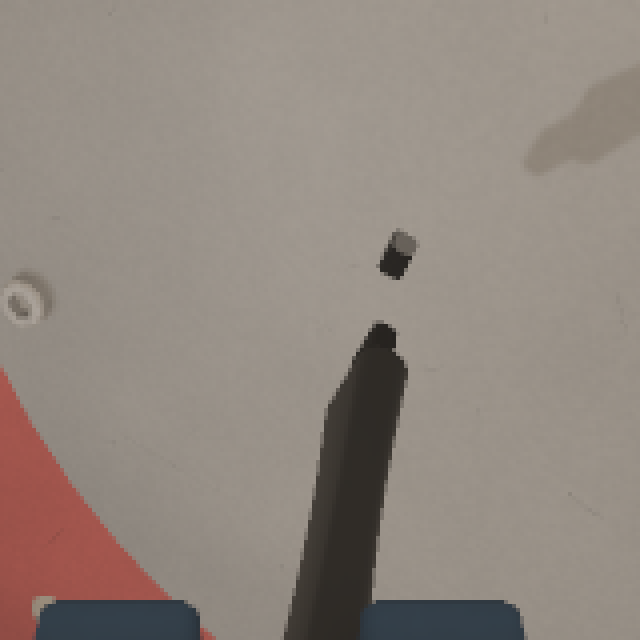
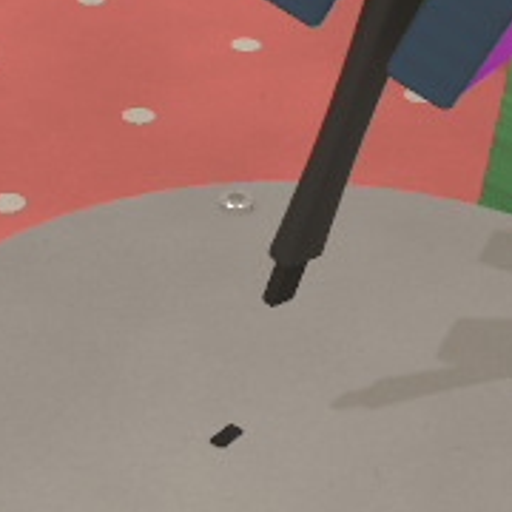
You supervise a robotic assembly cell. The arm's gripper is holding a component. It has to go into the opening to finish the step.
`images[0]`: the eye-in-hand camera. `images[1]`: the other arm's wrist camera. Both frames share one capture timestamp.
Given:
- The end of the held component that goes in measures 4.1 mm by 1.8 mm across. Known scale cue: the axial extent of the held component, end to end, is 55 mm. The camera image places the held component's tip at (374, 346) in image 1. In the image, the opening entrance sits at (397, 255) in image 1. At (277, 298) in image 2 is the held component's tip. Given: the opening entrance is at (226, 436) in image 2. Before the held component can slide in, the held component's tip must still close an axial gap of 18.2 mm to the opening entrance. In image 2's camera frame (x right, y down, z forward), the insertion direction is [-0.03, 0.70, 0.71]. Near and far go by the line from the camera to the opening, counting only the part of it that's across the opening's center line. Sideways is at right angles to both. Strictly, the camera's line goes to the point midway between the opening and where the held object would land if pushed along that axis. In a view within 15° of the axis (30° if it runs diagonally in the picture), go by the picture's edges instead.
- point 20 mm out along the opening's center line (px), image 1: (314, 385)
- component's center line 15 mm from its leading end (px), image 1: (351, 479)
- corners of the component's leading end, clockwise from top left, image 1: (377, 317), (399, 329), (372, 374), (350, 362)
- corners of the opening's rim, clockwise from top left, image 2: (206, 441), (230, 422), (245, 430), (222, 449)
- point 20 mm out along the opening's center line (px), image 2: (237, 292)
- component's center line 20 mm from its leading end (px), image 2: (341, 133)
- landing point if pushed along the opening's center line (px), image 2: (264, 428)
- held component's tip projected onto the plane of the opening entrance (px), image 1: (442, 231)
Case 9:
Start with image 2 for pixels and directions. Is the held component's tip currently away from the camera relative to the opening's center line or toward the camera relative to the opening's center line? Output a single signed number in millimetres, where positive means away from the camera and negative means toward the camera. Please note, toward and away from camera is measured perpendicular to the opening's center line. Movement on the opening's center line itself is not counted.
2
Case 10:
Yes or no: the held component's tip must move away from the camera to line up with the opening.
no
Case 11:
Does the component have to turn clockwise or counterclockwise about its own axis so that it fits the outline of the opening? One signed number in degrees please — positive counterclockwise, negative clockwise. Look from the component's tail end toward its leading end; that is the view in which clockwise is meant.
5
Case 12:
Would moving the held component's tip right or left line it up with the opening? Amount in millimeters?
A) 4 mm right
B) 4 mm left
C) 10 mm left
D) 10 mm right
B
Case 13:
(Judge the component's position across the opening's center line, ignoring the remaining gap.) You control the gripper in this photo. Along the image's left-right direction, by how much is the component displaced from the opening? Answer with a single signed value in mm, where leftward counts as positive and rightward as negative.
-4 mm
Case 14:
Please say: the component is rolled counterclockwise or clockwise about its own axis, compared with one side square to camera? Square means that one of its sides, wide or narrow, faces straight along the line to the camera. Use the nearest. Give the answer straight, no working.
clockwise
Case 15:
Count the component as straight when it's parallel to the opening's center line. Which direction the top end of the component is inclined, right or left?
It is inclined to the right.
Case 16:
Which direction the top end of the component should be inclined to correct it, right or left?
It should be inclined to the left.
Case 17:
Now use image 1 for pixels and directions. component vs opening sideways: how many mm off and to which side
2 mm, right
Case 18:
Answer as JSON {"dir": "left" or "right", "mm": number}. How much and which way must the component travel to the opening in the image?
{"dir": "left", "mm": 2}
